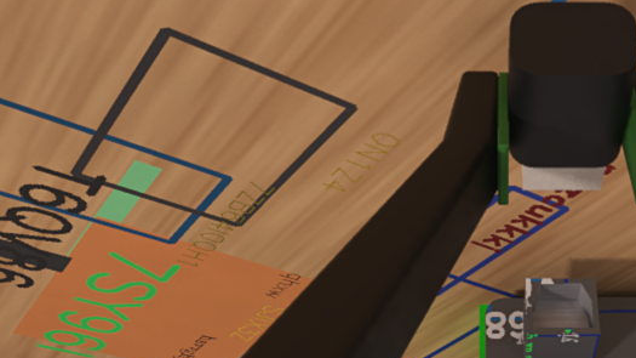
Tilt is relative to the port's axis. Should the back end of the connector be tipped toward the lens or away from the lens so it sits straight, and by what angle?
Away from the lens, 4°
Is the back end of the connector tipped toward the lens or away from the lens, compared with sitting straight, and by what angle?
Toward the lens, 4°
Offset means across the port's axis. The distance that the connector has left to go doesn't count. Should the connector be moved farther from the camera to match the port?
Yes
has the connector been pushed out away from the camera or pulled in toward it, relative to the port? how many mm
pulled in toward the camera, 2.0 mm
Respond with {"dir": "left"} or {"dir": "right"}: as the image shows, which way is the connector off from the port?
{"dir": "left"}
